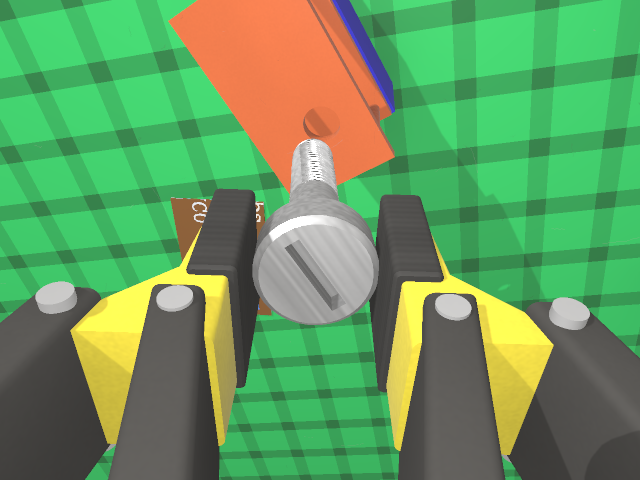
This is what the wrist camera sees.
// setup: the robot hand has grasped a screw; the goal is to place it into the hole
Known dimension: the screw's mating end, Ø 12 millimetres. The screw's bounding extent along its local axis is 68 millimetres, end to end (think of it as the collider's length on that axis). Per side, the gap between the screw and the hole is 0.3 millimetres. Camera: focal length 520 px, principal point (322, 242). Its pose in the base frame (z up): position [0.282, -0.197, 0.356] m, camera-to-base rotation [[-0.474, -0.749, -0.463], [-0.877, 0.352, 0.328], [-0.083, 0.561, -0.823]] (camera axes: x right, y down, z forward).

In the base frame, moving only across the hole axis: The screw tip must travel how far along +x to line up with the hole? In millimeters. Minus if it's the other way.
-1

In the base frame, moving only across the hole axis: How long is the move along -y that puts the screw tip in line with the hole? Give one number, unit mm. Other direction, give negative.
0

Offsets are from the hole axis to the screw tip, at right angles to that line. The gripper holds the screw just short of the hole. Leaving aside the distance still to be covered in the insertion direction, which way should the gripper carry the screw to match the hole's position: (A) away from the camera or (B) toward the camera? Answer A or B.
A

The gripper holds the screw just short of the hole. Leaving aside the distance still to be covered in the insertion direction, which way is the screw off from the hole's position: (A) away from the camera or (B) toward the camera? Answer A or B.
B

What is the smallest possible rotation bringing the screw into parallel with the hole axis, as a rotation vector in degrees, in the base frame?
[-9, -3, 0]

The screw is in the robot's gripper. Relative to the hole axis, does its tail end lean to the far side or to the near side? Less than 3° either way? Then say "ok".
Near side

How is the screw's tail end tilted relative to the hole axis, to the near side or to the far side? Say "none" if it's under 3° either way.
Near side

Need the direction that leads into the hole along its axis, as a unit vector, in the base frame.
[0.00, 0.00, -1.00]
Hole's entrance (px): (321, 124)
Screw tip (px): (312, 157)
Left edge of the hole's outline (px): (303, 120)
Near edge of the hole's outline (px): (325, 106)
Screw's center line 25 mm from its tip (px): (313, 188)
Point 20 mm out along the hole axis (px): (316, 148)
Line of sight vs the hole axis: 22.1°
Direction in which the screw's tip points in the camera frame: [-0.03, -0.45, 0.89]

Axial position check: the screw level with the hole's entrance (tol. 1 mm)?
No
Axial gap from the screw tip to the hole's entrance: 29 mm
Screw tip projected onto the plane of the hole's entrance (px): (321, 121)
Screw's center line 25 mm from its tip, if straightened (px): (303, 199)
